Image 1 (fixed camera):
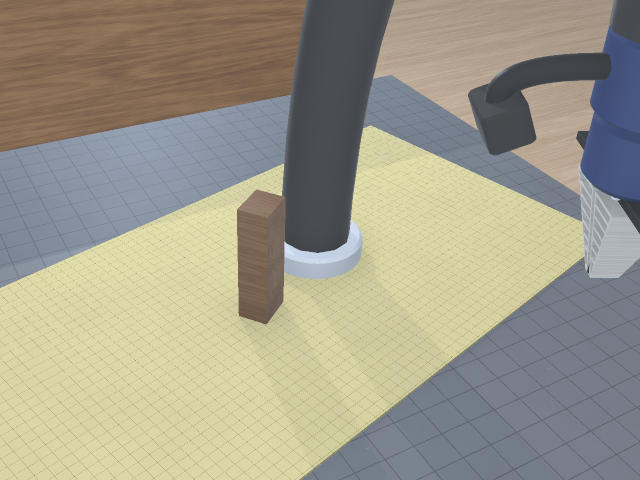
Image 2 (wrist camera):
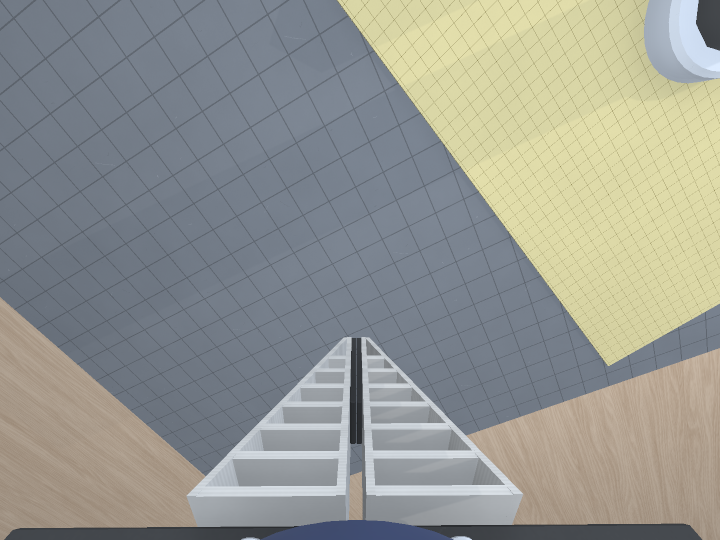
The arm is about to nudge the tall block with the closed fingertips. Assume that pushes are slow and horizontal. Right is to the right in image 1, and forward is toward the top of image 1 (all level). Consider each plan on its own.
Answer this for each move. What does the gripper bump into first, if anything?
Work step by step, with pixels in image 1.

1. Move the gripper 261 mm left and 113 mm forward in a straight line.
Path of the gripper's tip: (601, 273) to (195, 166)
Height above the table: 150 mm to 150 mm
Nothing is in the way.
Answer: Nothing

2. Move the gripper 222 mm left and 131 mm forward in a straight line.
Path of the gripper's tip: (601, 273) to (251, 155)
Height above the table: 150 mm to 150 mm
Nothing is in the way.
Answer: Nothing
